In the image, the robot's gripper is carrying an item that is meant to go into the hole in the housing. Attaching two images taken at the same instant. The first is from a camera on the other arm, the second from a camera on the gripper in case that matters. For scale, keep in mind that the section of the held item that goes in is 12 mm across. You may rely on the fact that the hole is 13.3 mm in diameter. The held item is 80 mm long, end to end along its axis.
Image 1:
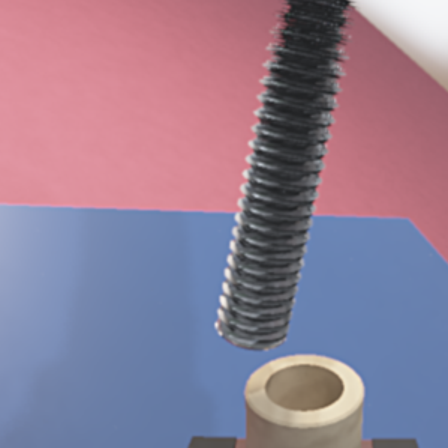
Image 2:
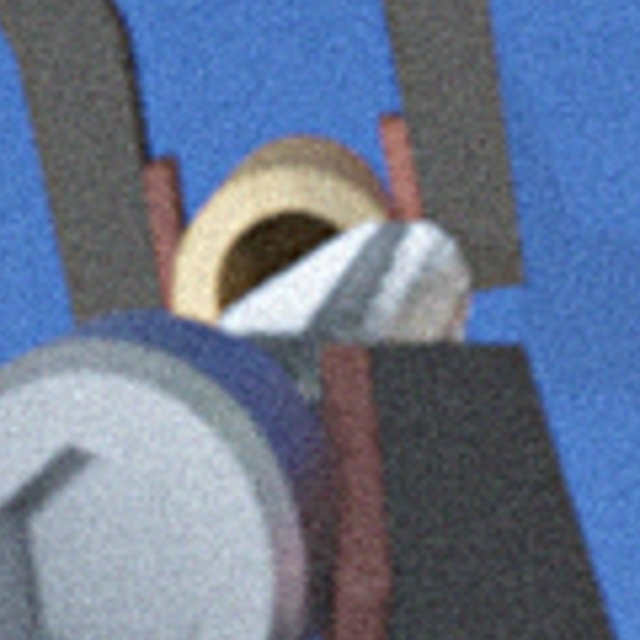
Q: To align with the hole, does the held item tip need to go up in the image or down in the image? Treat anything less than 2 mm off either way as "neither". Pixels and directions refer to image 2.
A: neither

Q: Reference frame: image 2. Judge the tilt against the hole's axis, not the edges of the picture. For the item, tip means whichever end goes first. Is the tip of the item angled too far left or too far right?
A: Too far right

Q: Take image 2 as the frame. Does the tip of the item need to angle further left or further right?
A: Further left

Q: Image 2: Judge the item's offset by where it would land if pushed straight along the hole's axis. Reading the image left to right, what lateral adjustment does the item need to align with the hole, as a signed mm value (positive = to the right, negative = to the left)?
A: -8.8 mm

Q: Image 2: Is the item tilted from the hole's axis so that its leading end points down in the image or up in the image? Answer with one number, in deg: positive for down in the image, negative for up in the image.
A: -1
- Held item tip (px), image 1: (251,331)
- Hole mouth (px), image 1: (304,386)
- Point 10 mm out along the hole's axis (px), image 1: (305,332)
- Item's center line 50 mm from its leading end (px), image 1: (314,19)
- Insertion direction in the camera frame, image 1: [-0.03, 0.96, 0.27]
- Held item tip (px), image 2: (398,296)
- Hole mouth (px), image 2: (291,291)
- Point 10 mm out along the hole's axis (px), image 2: (288,307)
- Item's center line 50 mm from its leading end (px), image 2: (251,428)
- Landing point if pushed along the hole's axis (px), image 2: (396,281)
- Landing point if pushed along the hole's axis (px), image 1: (252,382)
